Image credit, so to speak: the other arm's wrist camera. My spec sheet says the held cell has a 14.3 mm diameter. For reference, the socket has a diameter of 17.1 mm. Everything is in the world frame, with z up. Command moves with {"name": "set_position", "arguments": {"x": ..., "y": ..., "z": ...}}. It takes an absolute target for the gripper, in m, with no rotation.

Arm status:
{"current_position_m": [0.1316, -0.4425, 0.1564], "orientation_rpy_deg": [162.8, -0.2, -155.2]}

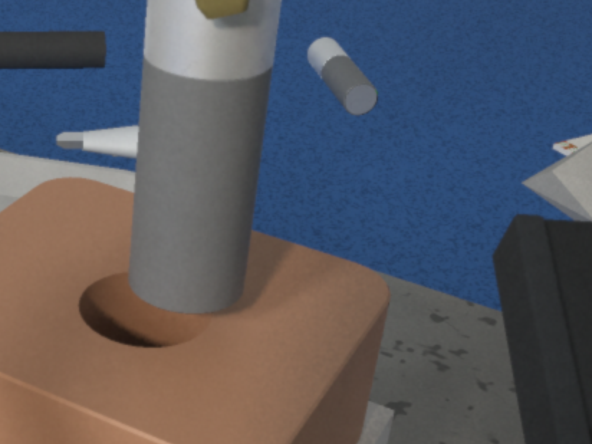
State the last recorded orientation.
[162.8, -0.2, -155.2]
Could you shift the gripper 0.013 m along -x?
{"name": "set_position", "arguments": {"x": 0.1186, "y": -0.4425, "z": 0.1564}}
